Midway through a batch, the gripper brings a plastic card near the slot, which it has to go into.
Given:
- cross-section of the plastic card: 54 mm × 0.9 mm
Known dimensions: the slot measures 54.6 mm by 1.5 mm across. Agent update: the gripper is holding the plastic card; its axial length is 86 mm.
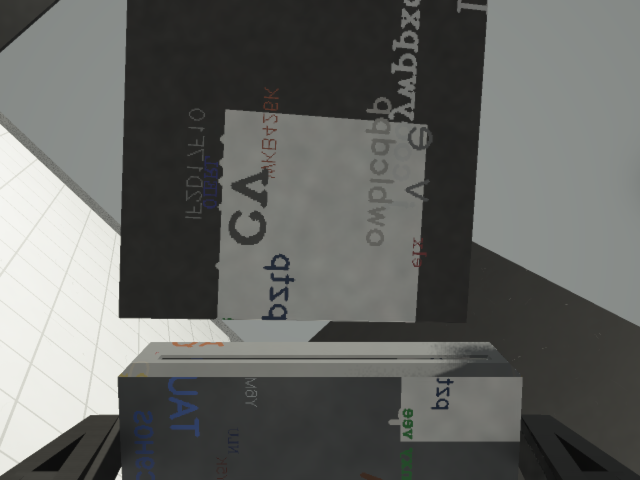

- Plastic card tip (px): [301, 320]
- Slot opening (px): [324, 357]
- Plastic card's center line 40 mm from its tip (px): [313, 57]
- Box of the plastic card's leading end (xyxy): [128, 317, 458, 323]
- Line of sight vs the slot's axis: 71°
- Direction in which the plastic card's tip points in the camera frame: [-0.05, 1.00, 0.07]
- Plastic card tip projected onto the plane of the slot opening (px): [301, 370]
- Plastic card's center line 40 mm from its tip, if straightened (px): [299, 53]
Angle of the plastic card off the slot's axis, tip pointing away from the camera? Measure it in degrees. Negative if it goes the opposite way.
-4
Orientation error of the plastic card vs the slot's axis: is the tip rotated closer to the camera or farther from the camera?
Closer
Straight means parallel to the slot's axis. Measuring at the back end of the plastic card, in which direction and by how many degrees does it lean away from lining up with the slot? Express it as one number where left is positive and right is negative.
-3°
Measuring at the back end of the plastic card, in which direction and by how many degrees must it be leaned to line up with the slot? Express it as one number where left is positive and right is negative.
+3°
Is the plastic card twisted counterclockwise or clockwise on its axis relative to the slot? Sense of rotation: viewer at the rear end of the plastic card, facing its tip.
Counterclockwise
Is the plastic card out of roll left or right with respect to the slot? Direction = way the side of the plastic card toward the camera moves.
Right
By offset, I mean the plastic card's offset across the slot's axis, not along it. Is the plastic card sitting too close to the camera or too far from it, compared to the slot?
Too close
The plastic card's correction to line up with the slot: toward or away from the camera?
Away
